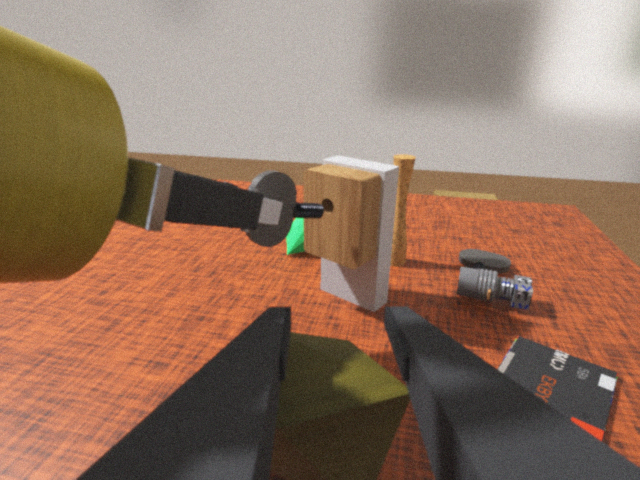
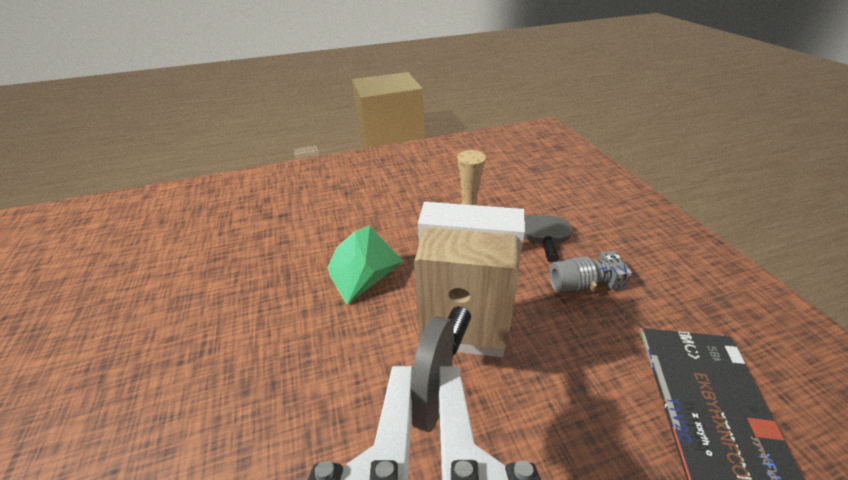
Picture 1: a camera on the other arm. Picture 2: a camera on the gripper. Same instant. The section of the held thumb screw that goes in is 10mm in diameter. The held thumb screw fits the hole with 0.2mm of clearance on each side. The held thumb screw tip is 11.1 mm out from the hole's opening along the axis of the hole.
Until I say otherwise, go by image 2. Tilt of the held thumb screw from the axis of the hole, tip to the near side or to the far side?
Far side
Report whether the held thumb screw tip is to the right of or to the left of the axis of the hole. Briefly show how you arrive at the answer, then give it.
Tip at (461, 314), hole at (459, 295)
Gap along the axis ≈ 11.1 mm
Pushed straight in, it lands at (463, 296)
Its miss has a component of 4.3 px right
Scale that way ≈ 2.11 px/mm
Offset = 4.3 / 2.11 = 2.0 mm
Final answer: Right
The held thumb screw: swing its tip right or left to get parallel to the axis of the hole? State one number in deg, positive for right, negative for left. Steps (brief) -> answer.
Tip at (461, 314)
50 mm back along its center line: (421, 398)
If it were straight, that would be at (447, 424)
The difference has a component of 28.5 px left
At about 2.84 px/mm, that's 28.5 / 2.84 = 10.0 mm
Its rear end leans asin(10.0 / 50) = 12° that way, so its tip points right
Final answer: -12
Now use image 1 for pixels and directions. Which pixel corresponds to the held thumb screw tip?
(319, 211)
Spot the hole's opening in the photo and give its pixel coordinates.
(327, 206)
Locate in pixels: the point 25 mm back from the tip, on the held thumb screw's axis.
(288, 209)
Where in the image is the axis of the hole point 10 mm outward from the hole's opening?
(317, 209)
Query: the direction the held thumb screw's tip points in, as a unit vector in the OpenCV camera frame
[0.75, -0.02, 0.66]
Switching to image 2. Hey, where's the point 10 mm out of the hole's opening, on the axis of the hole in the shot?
(457, 312)
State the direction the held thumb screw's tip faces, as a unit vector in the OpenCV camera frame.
[0.34, -0.42, 0.84]
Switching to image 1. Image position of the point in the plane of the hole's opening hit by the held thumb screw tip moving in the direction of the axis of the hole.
(329, 206)
